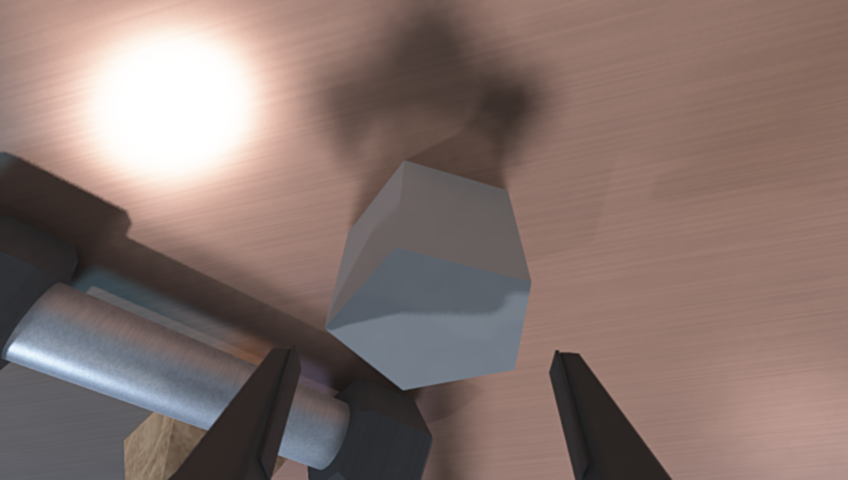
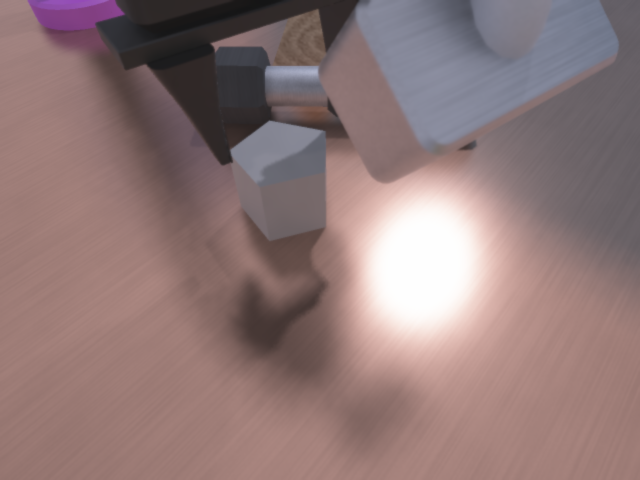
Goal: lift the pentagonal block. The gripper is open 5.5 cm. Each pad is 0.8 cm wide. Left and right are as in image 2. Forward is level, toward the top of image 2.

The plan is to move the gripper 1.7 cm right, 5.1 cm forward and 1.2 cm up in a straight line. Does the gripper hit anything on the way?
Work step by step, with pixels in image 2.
Path of the gripper's tip: [283, 134] to [320, 54]
Height above the table: 4.6 cm to 5.7 cm
Nothing is in the way.
Answer: No.
